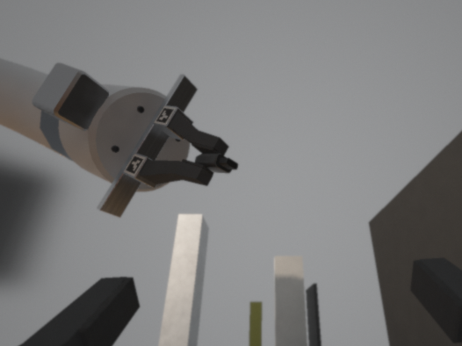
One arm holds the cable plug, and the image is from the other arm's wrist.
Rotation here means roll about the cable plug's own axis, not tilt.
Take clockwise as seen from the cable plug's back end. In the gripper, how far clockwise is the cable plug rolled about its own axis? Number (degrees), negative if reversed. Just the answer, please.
8

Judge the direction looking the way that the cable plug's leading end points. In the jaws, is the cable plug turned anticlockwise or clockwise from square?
Clockwise
